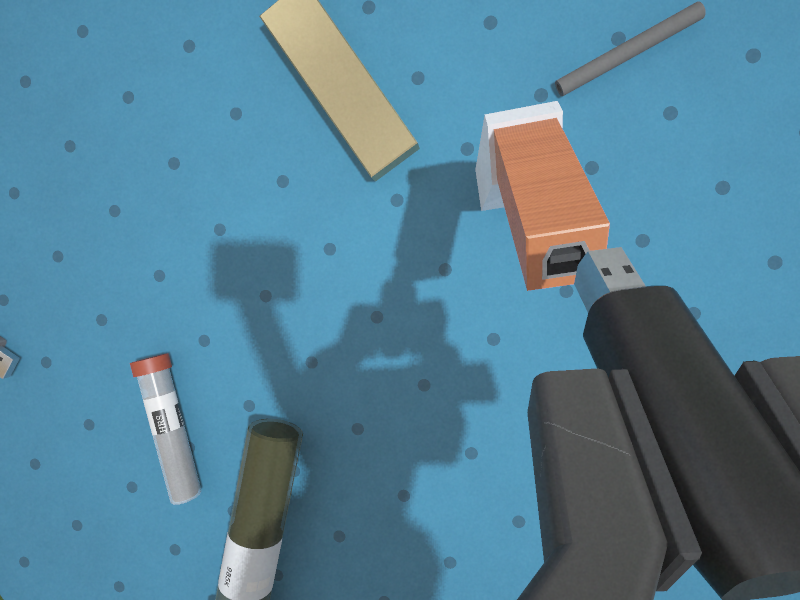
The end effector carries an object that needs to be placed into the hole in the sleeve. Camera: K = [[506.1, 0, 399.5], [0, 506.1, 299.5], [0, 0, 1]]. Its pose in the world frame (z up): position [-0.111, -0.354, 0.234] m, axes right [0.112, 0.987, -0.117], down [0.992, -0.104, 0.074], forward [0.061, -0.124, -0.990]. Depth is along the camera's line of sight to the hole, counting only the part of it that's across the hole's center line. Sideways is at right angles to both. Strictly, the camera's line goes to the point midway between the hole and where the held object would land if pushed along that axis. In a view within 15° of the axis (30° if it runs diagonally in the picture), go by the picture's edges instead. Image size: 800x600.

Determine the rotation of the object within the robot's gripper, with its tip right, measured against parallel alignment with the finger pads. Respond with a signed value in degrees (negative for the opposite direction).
-4
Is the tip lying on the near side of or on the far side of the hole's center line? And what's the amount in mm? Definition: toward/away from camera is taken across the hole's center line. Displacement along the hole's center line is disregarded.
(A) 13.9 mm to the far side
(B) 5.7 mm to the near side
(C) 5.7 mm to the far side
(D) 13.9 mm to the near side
D
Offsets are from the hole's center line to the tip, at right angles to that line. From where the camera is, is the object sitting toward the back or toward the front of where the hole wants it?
front
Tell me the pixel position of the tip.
(599, 264)
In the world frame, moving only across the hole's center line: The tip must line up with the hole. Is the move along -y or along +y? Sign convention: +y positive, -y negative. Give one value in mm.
-0.3
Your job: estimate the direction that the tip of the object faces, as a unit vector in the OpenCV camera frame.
[-0.08, -0.70, 0.71]
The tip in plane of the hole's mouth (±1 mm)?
No
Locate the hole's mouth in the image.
(566, 260)
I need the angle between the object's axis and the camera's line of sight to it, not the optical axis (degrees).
48°
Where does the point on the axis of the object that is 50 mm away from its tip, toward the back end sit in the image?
(776, 582)
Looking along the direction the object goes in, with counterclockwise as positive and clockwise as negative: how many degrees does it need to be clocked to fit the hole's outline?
6°
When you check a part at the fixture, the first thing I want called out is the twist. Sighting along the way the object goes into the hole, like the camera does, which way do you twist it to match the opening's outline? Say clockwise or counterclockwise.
counterclockwise
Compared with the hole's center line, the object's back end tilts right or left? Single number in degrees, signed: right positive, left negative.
4
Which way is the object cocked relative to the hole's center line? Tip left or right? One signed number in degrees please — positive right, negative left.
-4
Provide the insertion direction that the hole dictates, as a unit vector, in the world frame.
[-0.67, -0.03, -0.75]
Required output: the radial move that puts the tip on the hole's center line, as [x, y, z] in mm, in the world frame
[11.1, -0.3, -9.9]
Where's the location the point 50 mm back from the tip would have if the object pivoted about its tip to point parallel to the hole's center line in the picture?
(740, 586)
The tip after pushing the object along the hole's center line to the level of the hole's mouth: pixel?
(573, 203)
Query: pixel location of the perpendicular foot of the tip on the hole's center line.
(589, 322)
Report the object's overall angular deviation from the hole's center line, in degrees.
4°
